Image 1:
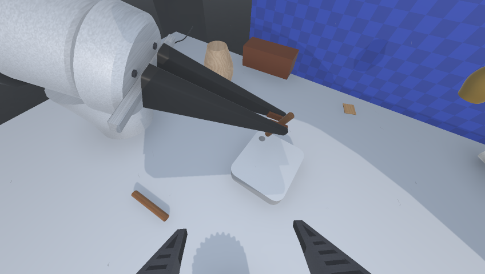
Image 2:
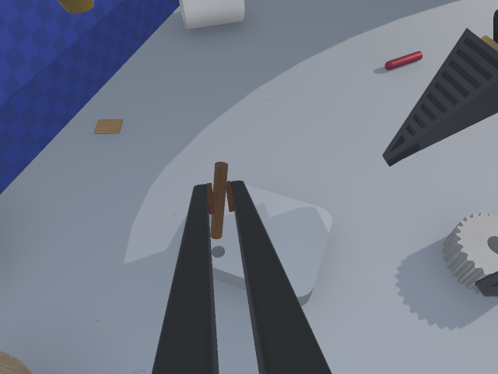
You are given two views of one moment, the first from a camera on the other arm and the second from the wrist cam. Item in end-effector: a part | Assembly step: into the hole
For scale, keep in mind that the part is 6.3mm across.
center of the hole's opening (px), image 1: (262,138)
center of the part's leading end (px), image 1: (267,134)
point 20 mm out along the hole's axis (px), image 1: (264,127)
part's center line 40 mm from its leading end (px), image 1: (289,116)
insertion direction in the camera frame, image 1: [-0.03, 0.57, 0.82]
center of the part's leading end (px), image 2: (216,235)
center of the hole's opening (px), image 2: (218,251)
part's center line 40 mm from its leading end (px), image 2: (221,168)
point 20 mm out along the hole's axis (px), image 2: (215,232)
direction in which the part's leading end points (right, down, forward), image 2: [-0.11, 0.85, 0.51]
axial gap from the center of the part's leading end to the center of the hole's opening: 9.3 mm
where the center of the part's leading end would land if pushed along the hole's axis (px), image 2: (217,244)
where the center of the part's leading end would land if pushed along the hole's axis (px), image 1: (266,138)

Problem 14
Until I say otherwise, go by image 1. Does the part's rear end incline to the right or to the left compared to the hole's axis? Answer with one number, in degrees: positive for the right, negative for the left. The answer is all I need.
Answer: 21

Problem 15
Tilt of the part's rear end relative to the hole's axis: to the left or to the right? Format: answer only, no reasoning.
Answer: right

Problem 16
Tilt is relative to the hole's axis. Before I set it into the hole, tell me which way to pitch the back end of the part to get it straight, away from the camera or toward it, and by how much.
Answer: Away from the camera by 5°

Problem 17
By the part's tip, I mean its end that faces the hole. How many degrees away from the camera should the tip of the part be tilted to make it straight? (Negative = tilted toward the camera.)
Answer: -5°

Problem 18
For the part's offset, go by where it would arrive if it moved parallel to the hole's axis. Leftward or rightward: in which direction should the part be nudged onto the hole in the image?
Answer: Leftward

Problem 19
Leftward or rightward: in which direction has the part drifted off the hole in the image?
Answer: Rightward
